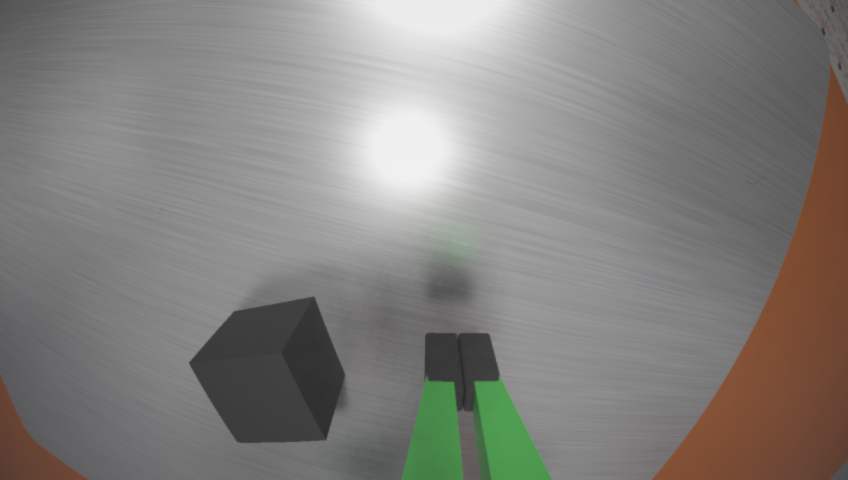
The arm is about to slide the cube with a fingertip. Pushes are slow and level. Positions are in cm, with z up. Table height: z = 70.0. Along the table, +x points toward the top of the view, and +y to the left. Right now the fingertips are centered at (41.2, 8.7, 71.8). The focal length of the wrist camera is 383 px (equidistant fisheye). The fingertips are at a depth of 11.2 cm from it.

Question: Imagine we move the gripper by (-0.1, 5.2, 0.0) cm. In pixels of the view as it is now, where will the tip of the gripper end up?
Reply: (289, 341)

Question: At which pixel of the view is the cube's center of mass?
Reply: (273, 371)

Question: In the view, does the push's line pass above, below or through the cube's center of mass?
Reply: Above it

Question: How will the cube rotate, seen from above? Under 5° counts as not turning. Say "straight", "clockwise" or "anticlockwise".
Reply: anticlockwise

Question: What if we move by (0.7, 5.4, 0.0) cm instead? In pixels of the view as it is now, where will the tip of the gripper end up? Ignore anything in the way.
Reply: (281, 317)
